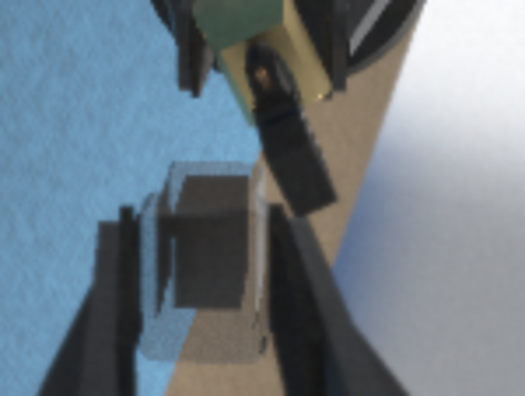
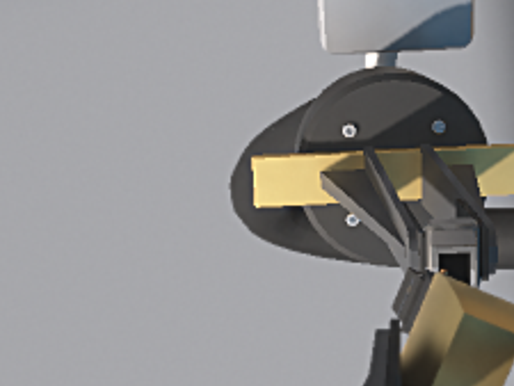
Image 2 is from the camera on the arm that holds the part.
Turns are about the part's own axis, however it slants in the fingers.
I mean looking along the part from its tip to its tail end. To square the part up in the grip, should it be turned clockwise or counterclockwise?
Clockwise
